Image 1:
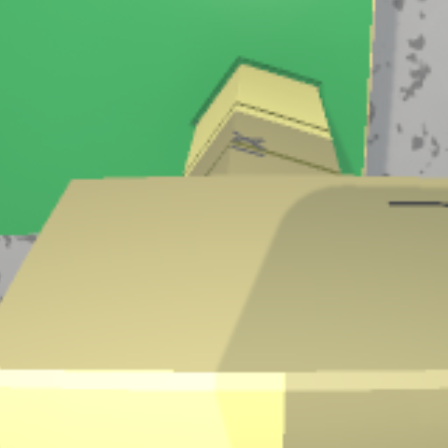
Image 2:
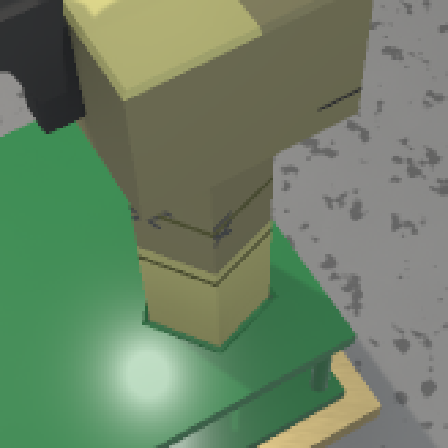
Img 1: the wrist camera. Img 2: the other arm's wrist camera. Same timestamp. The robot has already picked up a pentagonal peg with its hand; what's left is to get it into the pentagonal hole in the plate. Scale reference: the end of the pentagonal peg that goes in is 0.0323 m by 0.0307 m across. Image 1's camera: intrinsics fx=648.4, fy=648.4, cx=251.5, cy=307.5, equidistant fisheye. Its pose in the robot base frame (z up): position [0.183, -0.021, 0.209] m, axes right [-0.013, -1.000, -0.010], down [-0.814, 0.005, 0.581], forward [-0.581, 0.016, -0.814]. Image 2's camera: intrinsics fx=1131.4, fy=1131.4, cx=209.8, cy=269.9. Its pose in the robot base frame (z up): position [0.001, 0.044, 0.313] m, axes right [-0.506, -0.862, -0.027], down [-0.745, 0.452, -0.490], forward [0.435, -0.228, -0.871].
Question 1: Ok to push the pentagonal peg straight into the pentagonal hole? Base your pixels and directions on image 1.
Yes. It's lined up and straight, so guide it straight in.
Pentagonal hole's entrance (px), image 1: (262, 123)
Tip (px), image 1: (262, 123)
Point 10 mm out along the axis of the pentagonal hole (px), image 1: (262, 137)
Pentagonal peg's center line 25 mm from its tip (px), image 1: (262, 160)
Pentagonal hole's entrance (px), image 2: (205, 290)
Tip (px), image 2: (205, 290)
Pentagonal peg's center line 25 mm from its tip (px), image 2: (201, 241)
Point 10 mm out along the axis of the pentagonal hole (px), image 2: (204, 272)
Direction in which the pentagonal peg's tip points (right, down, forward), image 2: [0.03, 0.49, 0.87]
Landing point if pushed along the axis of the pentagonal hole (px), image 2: (205, 290)
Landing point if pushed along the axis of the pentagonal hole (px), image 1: (262, 123)
